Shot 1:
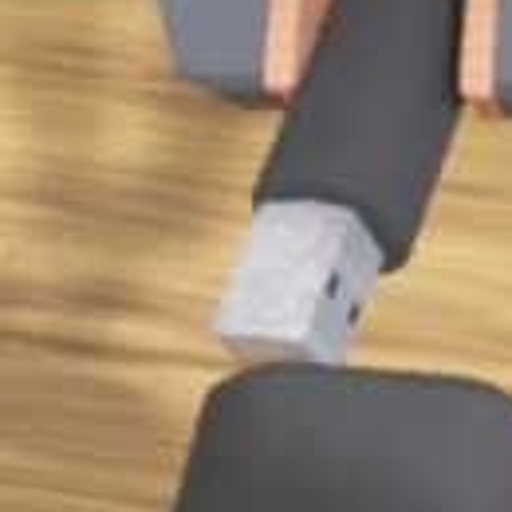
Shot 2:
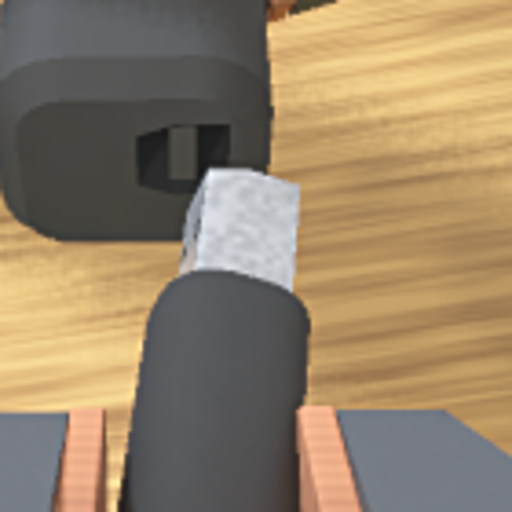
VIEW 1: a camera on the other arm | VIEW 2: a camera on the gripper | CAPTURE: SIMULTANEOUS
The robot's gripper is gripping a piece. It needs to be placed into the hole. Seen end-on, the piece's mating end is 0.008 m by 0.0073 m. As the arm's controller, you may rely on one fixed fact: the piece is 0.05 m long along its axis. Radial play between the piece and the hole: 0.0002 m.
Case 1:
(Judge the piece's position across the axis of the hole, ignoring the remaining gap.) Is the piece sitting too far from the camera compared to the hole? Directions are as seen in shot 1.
Yes
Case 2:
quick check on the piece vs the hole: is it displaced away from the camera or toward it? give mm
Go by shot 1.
away from the camera, 2 mm
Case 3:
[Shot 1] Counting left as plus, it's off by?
4 mm
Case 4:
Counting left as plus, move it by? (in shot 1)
-4 mm
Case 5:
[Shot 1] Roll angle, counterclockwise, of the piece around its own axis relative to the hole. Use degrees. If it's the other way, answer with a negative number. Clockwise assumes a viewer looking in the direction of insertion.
-17
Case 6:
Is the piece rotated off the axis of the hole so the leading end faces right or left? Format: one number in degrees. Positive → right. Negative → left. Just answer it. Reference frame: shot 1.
-7
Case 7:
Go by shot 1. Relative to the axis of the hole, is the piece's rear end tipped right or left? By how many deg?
Right, 7°
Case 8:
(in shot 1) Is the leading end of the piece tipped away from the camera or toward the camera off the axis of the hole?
Away
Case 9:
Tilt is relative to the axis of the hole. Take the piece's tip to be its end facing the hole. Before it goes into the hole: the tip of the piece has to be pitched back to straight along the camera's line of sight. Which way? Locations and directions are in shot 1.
Toward the lens
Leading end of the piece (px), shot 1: (276, 364)
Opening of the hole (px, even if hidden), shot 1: (326, 415)
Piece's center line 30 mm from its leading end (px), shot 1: (396, 58)
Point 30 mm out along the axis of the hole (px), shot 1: (399, 90)
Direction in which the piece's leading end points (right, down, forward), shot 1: [-0.32, 0.84, -0.44]
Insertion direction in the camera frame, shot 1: [-0.20, 0.86, -0.47]
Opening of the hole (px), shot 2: (182, 160)
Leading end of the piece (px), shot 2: (240, 200)
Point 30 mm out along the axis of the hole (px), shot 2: (187, 478)
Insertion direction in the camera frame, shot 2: [0.02, -0.78, 0.63]
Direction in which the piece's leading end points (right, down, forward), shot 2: [0.15, -0.77, 0.62]
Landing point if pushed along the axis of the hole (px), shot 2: (238, 164)
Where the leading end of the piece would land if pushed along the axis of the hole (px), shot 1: (264, 413)
